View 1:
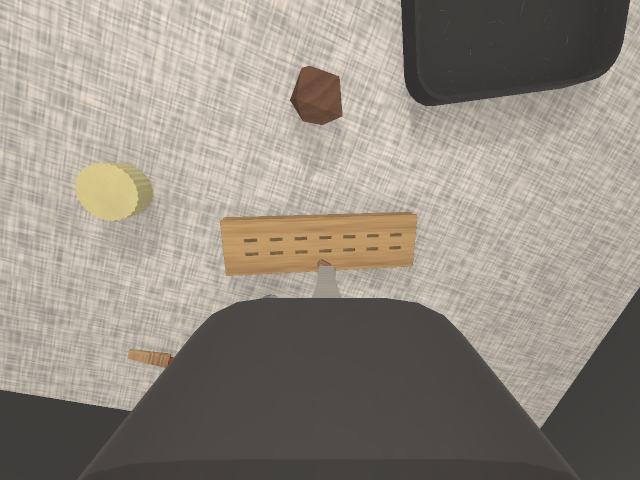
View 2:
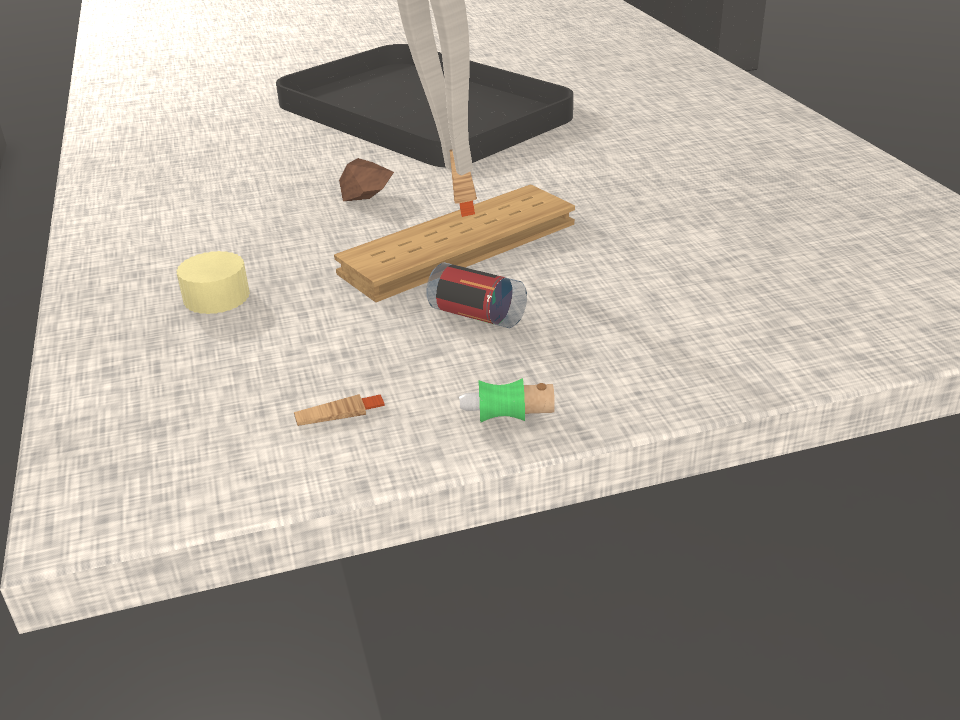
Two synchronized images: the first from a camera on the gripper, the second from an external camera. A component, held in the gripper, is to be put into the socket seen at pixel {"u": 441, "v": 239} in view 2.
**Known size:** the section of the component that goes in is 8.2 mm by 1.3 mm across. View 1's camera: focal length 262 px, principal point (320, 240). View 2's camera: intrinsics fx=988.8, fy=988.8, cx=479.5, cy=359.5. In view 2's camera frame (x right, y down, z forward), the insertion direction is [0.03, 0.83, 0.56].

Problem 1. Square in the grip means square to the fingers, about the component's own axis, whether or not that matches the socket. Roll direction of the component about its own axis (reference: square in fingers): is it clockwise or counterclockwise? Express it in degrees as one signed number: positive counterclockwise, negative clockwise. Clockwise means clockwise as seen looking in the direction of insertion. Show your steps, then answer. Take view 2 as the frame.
Across its leading end, its midline runs from (461, 216) to (474, 213)
Square in the fingers, that would run from (463, 217) to (473, 212)
So it's rolled about 28° clockwise
Answer: -28
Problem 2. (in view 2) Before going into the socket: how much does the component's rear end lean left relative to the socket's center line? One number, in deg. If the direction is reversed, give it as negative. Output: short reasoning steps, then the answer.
Leading end at (468, 215)
20 mm back along its center line: (463, 184)
If it were straight, that would be at (466, 184)
The difference has a component of 3.8 px left
At about 1.7 px/mm, that's 3.8 / 1.7 = 2.2 mm
Its rear end leans asin(2.2 / 20) = 6° that way, so its leading end points right
Answer: +6
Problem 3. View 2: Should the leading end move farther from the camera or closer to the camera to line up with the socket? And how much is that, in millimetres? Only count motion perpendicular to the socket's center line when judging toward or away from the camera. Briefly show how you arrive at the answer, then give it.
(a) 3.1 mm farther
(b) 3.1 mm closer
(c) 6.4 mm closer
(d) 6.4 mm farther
View 2: leading end at (468, 215), socket at (441, 239)
View 1: leading end at (325, 262), socket at (301, 252)
Let g be the gap along the axis, d the offset away from view 2's camera, and s the offset to the right in view 2
s ≈ 16.9 mm
In view 2 it looks 13.6 mm out along the axis: 0.89 g + 0.45 d - 0.01 s = 13.6
In view 1 it looks 9.8 mm out along the axis: 0.32 g - 0.72 d + 0.62 s = 9.8
Solving: g = 12.2 mm, d = 6.4 mm
Answer: c
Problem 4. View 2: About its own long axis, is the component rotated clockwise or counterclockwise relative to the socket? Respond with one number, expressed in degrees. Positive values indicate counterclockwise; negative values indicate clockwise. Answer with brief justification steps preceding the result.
Across its leading end, its midline runs from (461, 216) to (474, 213)
Matched to the socket, that would run from (463, 217) to (473, 212)
So it's rolled about 28° clockwise
Answer: -28
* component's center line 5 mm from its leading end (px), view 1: (326, 264)
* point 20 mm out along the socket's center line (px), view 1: (302, 261)
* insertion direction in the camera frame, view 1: [-0.11, -0.27, 0.96]
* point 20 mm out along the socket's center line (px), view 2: (439, 209)
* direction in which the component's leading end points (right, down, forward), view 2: [0.14, 0.81, 0.56]
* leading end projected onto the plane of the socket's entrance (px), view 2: (469, 233)
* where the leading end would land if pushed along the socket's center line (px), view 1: (323, 256)
